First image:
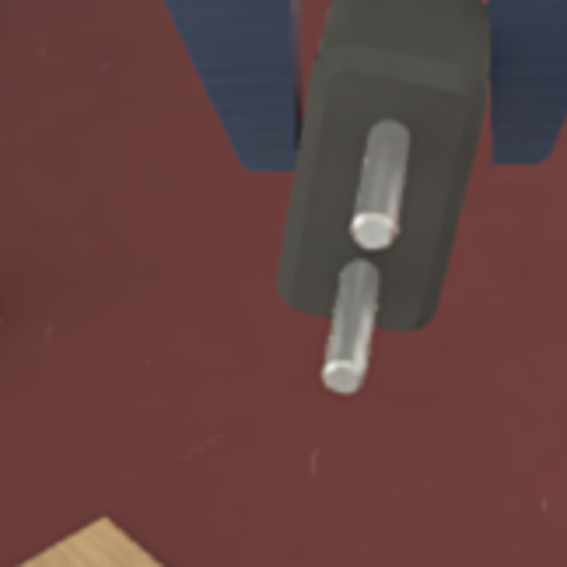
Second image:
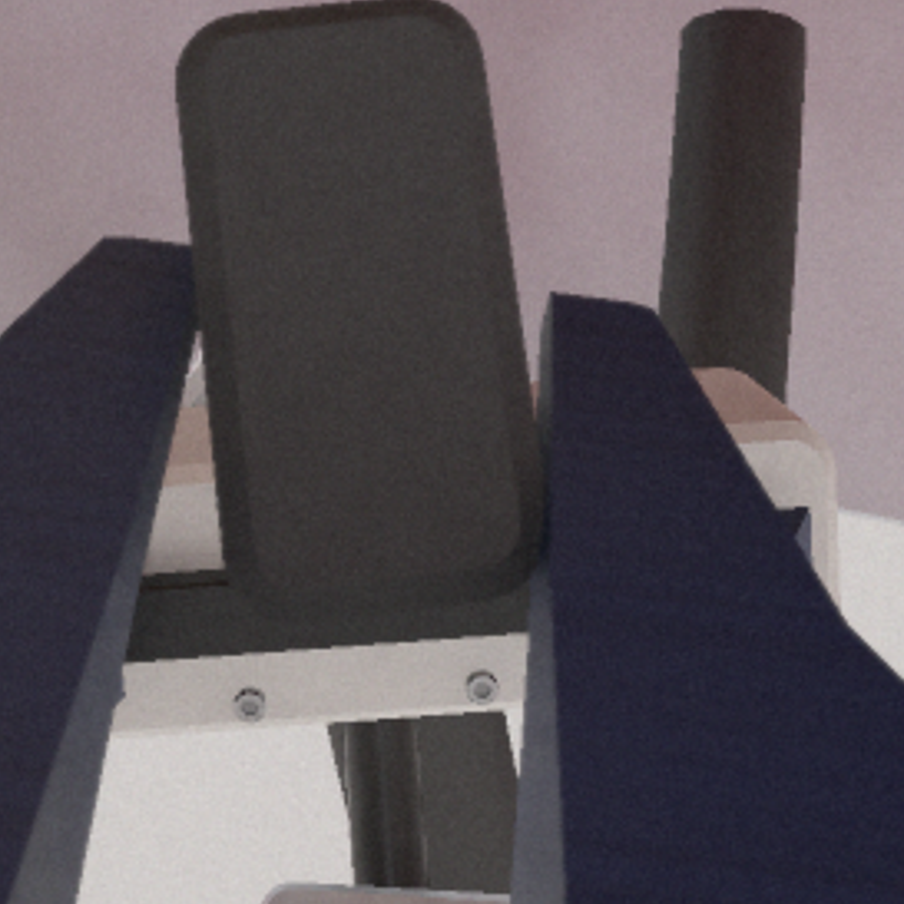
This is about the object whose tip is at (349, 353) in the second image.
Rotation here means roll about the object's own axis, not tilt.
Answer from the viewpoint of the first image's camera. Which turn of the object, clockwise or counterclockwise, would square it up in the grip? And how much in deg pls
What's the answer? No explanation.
14° counterclockwise

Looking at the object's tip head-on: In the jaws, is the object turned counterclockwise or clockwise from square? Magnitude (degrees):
14° clockwise

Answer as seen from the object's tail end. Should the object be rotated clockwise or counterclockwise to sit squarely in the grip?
clockwise
